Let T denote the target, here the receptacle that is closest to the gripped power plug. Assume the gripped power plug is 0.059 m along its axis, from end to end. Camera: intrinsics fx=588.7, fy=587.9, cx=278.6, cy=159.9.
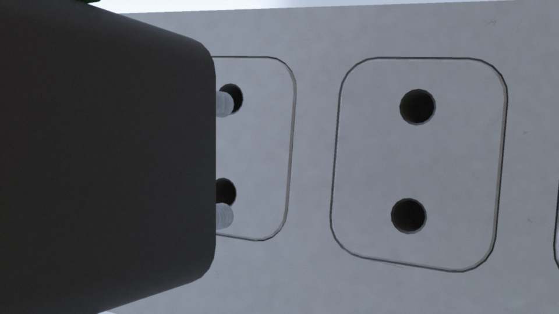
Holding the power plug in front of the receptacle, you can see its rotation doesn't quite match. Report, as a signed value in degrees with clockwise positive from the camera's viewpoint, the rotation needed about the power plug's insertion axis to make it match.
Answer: +5 degrees
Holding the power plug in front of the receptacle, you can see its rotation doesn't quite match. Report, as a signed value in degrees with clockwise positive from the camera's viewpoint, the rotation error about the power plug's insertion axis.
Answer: -5 degrees
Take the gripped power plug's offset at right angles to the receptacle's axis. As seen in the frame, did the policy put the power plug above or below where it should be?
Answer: Below
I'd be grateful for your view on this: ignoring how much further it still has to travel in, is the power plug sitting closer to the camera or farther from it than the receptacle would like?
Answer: closer
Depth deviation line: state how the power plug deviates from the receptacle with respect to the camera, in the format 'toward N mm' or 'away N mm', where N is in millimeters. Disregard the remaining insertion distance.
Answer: toward 8.5 mm
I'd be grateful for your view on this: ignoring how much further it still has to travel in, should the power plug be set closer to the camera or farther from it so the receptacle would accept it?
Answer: farther
